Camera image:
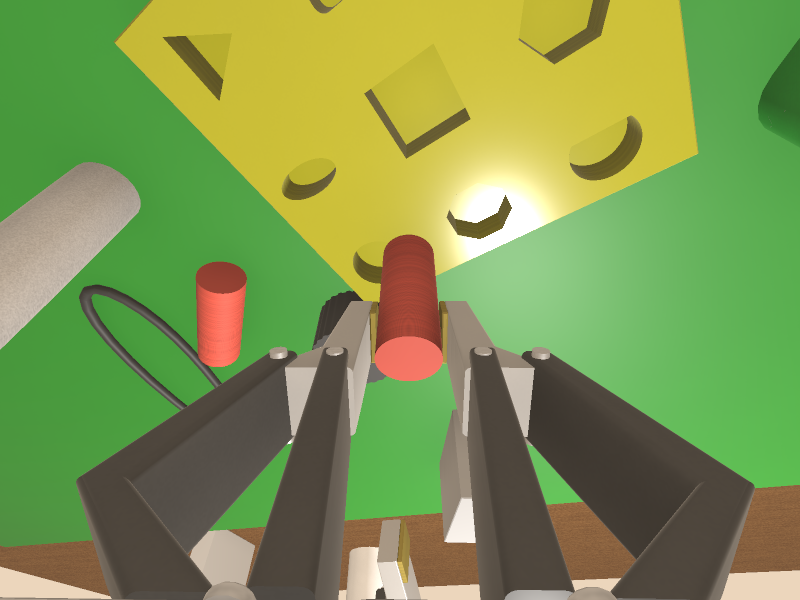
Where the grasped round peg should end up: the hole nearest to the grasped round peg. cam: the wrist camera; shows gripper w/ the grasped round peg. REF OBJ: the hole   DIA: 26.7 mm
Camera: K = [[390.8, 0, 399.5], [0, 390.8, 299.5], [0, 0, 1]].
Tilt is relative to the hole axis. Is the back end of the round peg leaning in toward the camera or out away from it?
toward
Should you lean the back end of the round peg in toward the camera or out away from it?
away
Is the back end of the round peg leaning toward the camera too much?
Yes
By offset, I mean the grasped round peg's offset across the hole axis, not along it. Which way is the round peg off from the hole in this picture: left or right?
right
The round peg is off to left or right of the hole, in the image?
Right
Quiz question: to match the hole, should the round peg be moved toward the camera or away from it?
Away from it
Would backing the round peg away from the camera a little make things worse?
No
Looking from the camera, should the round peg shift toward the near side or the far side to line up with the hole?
Far side
